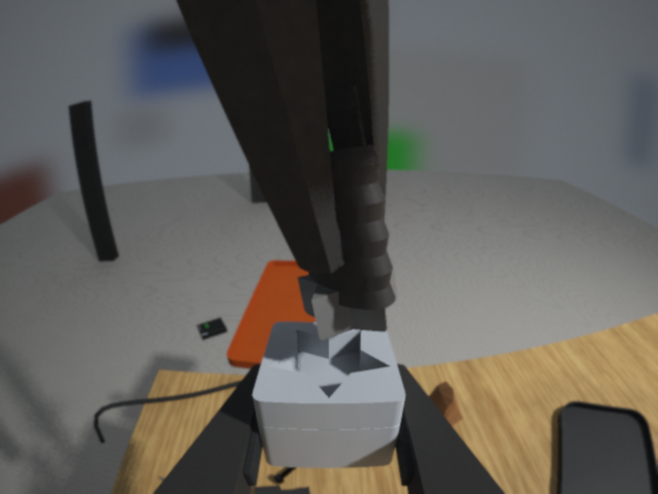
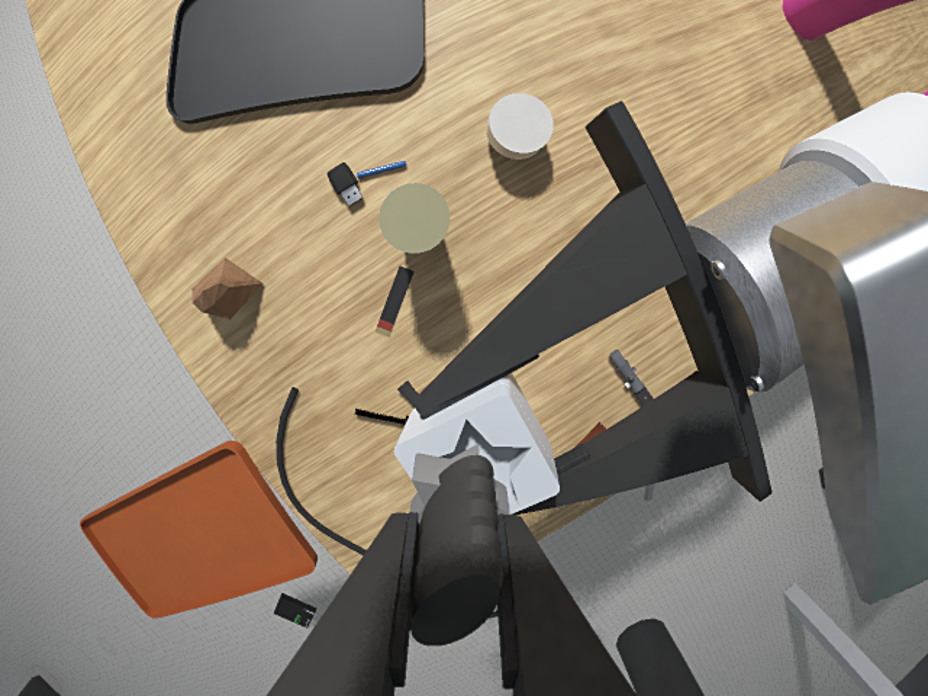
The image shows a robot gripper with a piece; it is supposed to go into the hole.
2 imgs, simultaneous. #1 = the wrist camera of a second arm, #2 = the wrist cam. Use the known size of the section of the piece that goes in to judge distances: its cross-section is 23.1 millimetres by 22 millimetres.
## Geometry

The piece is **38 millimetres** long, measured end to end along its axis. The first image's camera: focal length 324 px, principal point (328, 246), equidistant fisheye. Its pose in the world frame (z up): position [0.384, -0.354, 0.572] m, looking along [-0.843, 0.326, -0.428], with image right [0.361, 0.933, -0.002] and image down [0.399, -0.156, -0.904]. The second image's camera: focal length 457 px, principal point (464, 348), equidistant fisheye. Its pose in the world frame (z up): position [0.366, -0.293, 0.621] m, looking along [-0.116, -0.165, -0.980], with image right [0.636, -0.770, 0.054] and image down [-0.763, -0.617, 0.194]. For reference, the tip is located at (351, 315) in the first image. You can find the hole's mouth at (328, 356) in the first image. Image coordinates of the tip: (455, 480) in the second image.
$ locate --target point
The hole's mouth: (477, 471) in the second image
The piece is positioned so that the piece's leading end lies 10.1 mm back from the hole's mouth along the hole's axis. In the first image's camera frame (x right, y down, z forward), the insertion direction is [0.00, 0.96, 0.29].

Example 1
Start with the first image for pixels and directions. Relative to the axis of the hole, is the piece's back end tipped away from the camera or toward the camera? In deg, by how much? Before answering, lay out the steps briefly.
Tip at (351, 315)
10 mm back along its center line: (345, 277)
If it were straight, that would be at (352, 276)
The difference has a component of 0.1 px toward the camera
At about 1.67 px/mm, that's 0.1 / 1.67 = 0.1 mm
Its back end leans asin(0.1 / 10) = 1° that way, so its tip points away from the camera
=> toward, 1°
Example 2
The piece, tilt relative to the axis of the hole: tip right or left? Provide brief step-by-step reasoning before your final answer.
Tip at (351, 315)
10 mm back along its center line: (345, 277)
If it were straight, that would be at (352, 276)
The difference has a component of 7.0 px left
At about 4.45 px/mm, that's 7.0 / 4.45 = 1.6 mm
Its back end leans asin(1.6 / 10) = 9° that way, so its tip points right
=> right
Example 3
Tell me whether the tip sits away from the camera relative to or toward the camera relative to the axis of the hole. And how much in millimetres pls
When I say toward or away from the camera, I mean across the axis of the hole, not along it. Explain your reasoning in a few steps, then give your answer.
The first image: tip at (351, 315), hole at (328, 356)
The second image: tip at (455, 480), hole at (477, 471)
Let g be the gap along the axis, d the offset away from the first image's camera, and s the offset to the right in the first image
s ≈ 5.3 mm
In the first image it looks 9.6 mm out along the axis: 0.81 g + 0.59 d - 0.02 s = 9.6
In the second image it looks -5.0 mm across the axis (right is positive): -0.86 d - 0.52 s = -5.0
Solving: g = 10.1 mm, d = 2.6 mm
=> away, 2.6 mm
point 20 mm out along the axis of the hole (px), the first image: (328, 281)
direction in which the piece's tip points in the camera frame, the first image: [0.16, 0.94, 0.29]
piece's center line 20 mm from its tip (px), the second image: (454, 542)
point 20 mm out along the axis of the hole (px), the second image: (473, 517)
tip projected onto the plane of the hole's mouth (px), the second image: (459, 459)
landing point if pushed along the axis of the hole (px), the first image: (350, 350)
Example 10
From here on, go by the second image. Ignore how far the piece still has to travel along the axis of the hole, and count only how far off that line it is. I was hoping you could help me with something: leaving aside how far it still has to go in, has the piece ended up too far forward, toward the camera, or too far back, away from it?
forward
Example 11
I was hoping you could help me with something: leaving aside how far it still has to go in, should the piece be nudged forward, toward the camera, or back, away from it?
back
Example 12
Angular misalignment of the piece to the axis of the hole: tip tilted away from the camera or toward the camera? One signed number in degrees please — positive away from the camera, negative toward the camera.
-7
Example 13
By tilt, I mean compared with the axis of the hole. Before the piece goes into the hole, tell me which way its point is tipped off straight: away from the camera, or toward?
Toward
